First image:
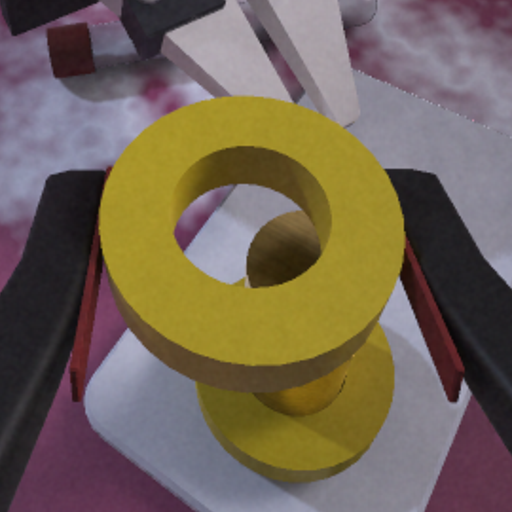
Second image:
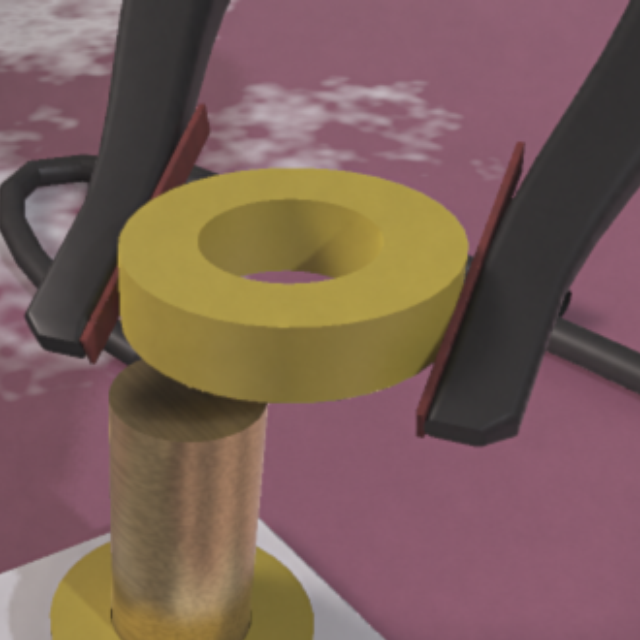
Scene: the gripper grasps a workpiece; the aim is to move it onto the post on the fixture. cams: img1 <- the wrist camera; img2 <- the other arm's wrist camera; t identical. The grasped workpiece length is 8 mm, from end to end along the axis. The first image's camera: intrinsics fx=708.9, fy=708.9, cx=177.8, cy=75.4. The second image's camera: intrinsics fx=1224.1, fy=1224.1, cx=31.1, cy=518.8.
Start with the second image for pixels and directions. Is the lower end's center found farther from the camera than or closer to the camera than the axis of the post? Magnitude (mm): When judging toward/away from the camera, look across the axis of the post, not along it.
Closer, 0.5 mm
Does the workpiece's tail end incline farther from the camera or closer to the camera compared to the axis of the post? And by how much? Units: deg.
Farther, 1°
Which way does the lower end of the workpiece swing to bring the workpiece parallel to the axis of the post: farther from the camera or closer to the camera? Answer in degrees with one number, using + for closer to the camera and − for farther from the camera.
-1
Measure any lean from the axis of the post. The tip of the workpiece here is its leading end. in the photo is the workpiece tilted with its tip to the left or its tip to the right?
right
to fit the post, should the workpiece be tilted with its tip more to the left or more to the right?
left
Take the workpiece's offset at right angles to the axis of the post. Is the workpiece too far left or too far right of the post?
right
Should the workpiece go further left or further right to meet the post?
left
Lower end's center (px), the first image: (245, 247)
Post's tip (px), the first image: (311, 267)
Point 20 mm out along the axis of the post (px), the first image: (328, 185)
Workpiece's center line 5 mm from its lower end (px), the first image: (248, 226)
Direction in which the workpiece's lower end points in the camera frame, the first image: [0.01, 0.66, 0.75]
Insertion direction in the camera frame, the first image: [0.05, 0.66, 0.75]
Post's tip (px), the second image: (187, 394)
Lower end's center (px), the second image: (284, 313)
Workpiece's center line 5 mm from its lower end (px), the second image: (287, 269)
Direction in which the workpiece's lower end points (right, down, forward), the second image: [0.08, 0.77, 0.63]
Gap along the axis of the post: 11.0 mm
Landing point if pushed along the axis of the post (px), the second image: (276, 401)
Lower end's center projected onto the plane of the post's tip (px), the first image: (243, 288)
